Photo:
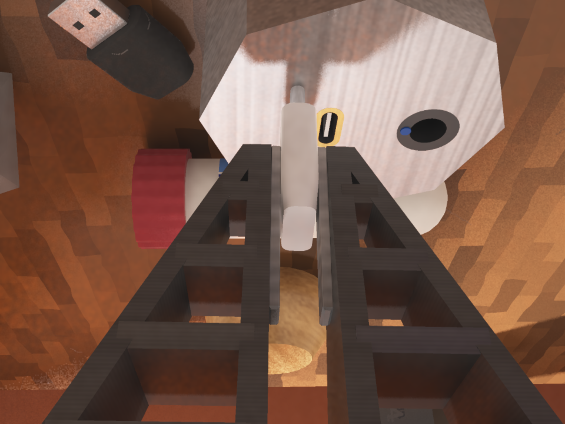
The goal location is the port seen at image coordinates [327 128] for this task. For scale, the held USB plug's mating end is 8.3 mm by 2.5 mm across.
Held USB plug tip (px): (296, 101)
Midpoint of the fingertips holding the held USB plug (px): (298, 156)
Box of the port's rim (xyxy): [318, 112, 337, 143]
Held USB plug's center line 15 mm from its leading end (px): (297, 167)
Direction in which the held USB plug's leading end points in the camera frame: [0.00, -0.82, 0.58]
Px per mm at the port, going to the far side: 3.5
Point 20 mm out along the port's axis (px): (334, 217)

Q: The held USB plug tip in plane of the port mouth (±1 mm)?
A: Yes
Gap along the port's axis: 0.3 mm

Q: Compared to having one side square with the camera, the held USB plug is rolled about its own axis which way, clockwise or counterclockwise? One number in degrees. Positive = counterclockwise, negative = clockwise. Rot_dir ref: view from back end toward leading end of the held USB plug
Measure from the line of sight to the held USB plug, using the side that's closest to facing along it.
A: -4

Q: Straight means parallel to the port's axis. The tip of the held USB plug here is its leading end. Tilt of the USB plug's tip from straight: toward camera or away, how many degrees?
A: Away, 2°

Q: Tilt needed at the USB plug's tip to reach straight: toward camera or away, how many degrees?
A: Toward, 2°

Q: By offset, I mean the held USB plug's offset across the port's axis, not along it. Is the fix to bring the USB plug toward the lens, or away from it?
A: Away from the lens, 7.9 mm.

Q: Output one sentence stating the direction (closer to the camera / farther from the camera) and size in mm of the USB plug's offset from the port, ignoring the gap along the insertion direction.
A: The USB plug is 7.9 mm closer to the camera.

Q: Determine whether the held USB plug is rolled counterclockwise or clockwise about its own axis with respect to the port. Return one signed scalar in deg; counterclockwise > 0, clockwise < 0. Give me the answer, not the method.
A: 1
